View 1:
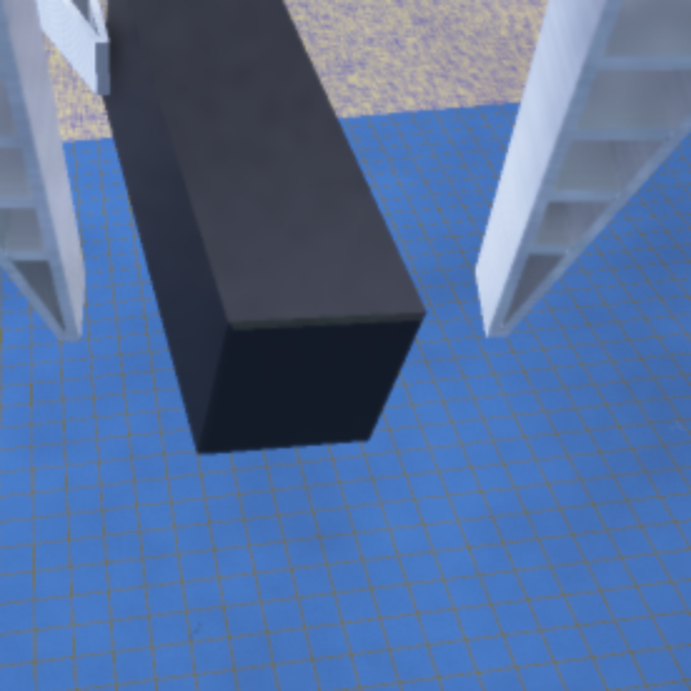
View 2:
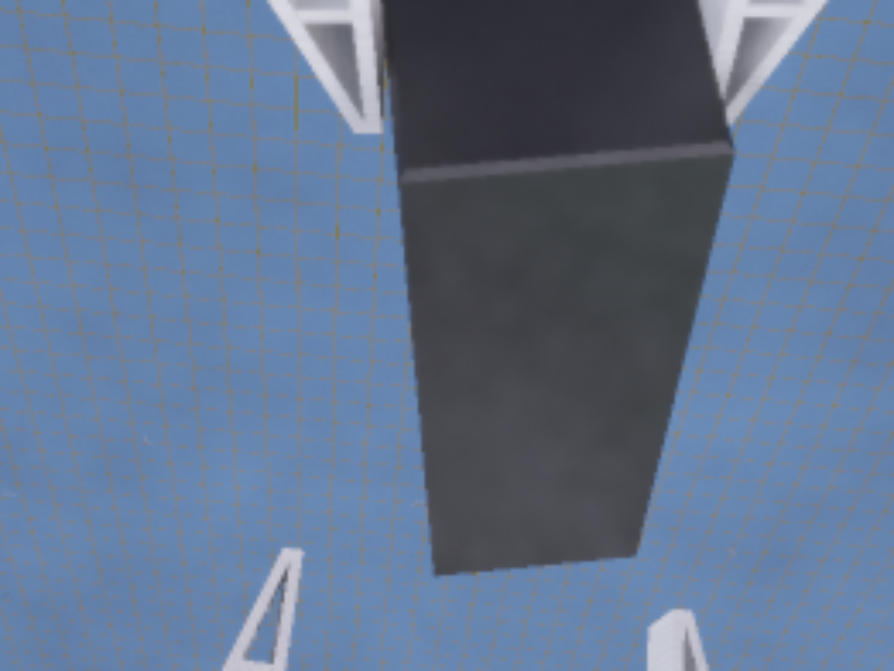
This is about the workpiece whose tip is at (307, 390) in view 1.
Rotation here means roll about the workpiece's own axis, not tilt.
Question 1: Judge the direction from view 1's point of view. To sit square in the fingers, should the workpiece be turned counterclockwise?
yes
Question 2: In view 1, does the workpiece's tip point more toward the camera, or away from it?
toward
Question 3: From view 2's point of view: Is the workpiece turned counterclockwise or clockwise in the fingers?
counterclockwise
